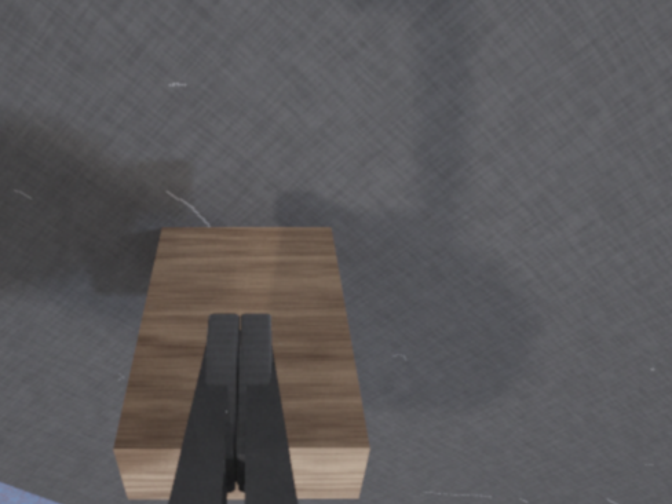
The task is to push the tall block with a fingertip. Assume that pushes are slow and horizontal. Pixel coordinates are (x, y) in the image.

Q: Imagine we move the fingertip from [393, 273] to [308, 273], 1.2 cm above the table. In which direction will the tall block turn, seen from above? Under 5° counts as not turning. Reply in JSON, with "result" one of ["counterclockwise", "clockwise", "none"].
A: {"result": "none"}
